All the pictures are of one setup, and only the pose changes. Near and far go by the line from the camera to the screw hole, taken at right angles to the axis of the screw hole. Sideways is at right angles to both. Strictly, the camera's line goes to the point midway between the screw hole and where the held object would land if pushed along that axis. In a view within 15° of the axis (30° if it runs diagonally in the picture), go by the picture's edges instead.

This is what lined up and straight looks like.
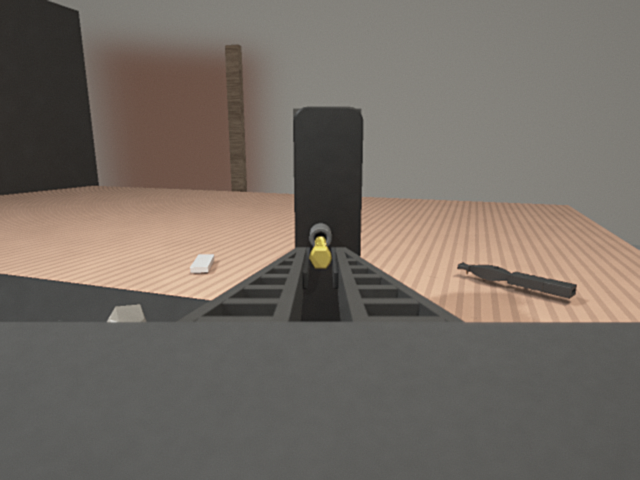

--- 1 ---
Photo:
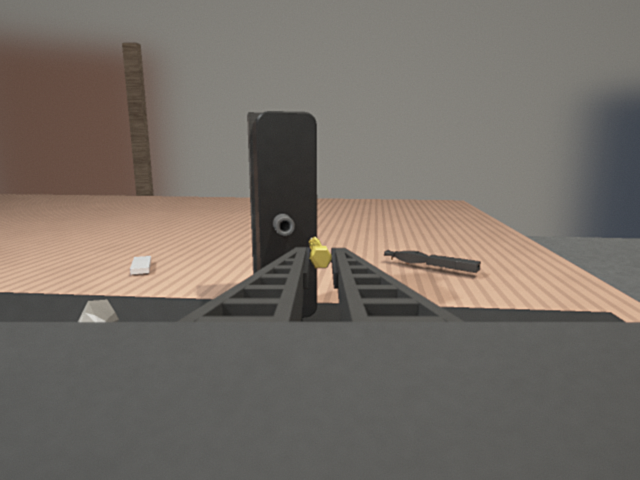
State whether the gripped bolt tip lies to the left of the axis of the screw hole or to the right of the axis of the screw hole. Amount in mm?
8 mm right
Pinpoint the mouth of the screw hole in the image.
(285, 226)
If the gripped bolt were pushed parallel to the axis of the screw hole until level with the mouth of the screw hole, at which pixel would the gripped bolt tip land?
(300, 227)
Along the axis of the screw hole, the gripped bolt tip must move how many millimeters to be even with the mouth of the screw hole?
Can't tell exactly from nearly end-on: roughly 28 to 51 mm. A look from the side would help.

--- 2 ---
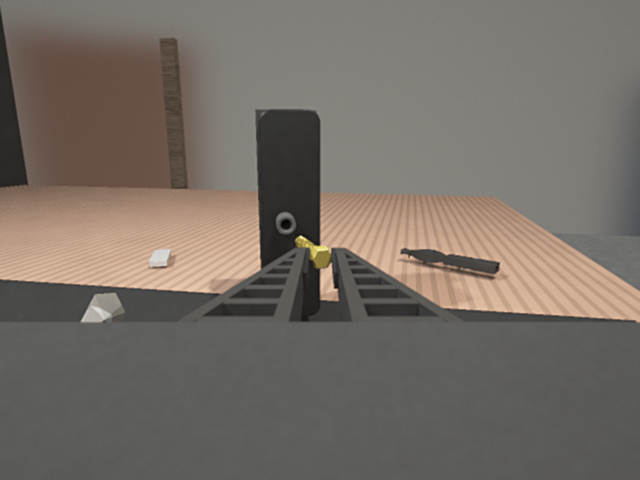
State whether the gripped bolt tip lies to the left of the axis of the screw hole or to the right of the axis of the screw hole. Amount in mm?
4 mm right
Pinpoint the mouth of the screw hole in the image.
(286, 225)
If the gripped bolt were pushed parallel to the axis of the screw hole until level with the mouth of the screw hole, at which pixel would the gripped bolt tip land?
(294, 226)
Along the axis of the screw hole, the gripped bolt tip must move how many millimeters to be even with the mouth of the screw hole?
Can't tell exactly from nearly end-on: roughly 27 to 50 mm. A look from the side would help.

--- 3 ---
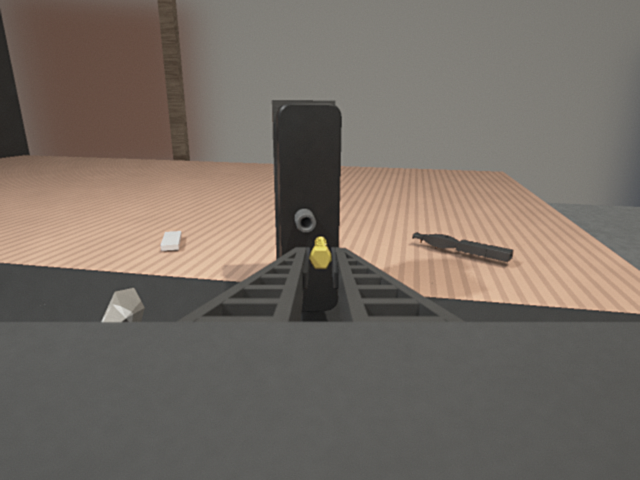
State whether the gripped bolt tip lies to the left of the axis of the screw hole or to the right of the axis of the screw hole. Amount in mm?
3 mm right
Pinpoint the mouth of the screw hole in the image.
(306, 223)
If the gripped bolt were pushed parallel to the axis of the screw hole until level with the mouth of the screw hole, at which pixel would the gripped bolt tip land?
(312, 223)
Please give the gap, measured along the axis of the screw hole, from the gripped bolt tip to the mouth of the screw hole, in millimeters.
32

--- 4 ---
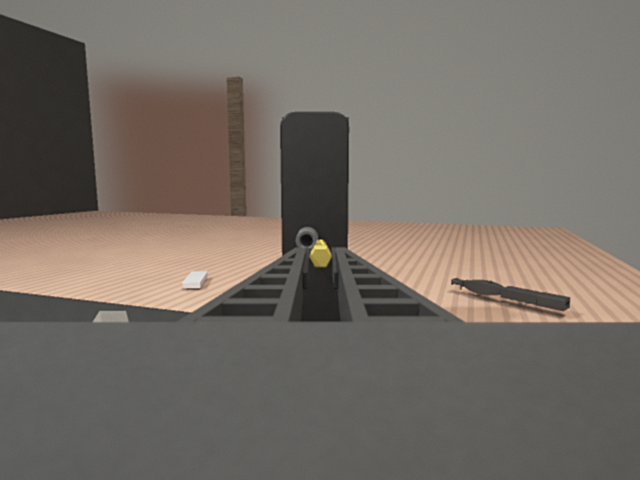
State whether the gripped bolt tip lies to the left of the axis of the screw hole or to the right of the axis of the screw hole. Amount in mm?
6 mm right
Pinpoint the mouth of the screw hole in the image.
(306, 241)
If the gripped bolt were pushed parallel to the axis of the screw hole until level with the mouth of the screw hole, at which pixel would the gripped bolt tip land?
(320, 243)
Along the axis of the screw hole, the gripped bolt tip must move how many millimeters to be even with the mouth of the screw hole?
Can't tell exactly from nearly end-on: roughly 0 to 18 mm. A look from the side would help.

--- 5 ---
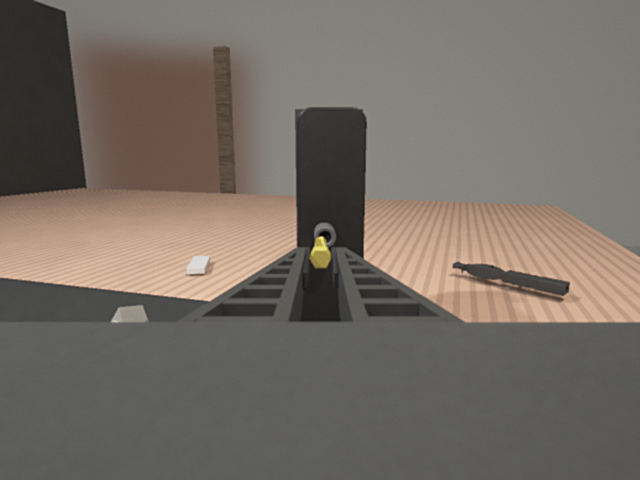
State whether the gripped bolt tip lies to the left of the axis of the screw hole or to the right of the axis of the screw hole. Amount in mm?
2 mm left
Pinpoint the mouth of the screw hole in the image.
(325, 237)
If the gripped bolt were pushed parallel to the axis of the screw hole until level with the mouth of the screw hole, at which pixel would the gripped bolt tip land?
(320, 238)
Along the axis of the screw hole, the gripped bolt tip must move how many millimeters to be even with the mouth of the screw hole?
Can't tell exactly from nearly end-on: roughly 0 to 20 mm. A look from the side would help.

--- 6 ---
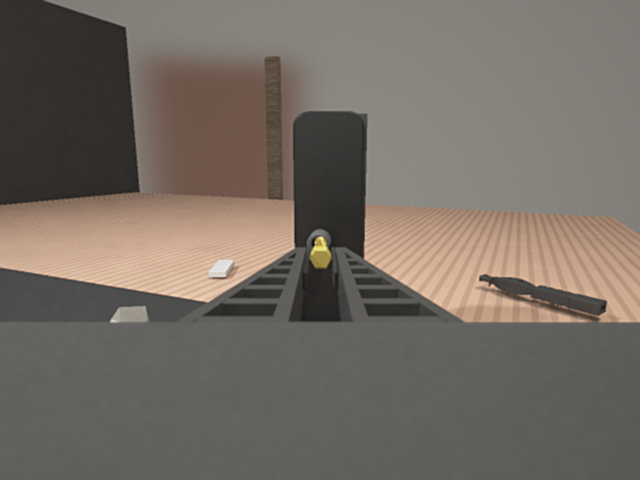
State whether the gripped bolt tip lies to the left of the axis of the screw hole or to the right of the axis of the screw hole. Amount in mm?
1 mm right
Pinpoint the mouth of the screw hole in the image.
(318, 244)
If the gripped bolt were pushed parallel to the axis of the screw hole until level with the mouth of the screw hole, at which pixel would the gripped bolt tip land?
(321, 240)
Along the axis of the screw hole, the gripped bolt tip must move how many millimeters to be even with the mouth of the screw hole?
Can't tell exactly from nearly end-on: roughly 0 to 14 mm. A look from the side would help.
